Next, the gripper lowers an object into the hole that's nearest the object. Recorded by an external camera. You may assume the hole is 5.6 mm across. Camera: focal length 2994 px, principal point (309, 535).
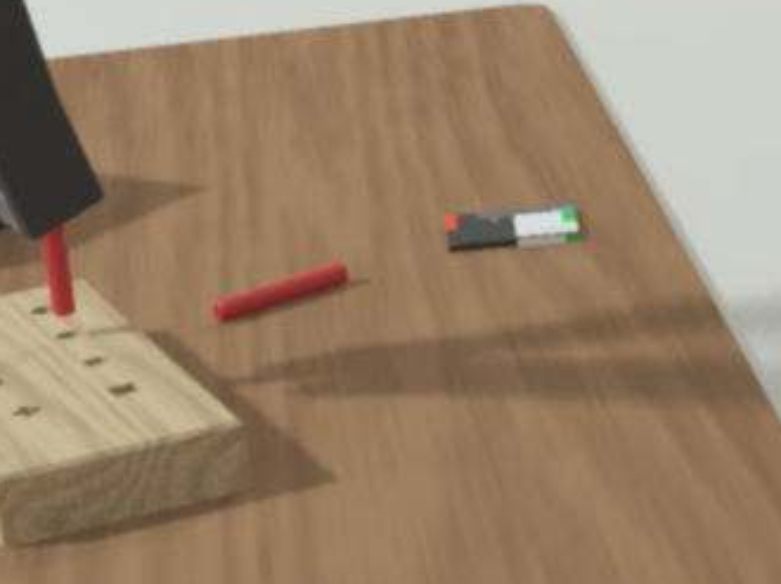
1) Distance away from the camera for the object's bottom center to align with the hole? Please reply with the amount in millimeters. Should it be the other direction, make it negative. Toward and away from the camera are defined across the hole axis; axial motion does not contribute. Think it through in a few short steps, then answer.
Bottom at (64, 313), hole at (68, 335)
Gap along the axis ≈ 5.1 mm
Pushed straight in, it lands at (67, 335)
Its miss has a component of 0.2 px nearer to the camera
Scale that way ≈ 1.46 px/mm
Offset = 0.2 / 1.46 = 0.1 mm
So: 0.1

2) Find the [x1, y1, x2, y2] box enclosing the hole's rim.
[55, 330, 80, 339]

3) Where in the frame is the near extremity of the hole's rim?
(68, 339)

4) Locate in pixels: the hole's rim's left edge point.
(55, 336)

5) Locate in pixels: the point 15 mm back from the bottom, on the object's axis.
(55, 248)

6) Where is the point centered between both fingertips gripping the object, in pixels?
(49, 206)

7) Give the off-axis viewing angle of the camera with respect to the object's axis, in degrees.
72°

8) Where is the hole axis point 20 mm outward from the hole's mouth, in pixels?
(55, 249)

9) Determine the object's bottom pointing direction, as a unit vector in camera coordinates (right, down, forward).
[0.10, 0.91, 0.39]

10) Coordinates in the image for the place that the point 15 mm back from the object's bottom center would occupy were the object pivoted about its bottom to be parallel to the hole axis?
(55, 248)
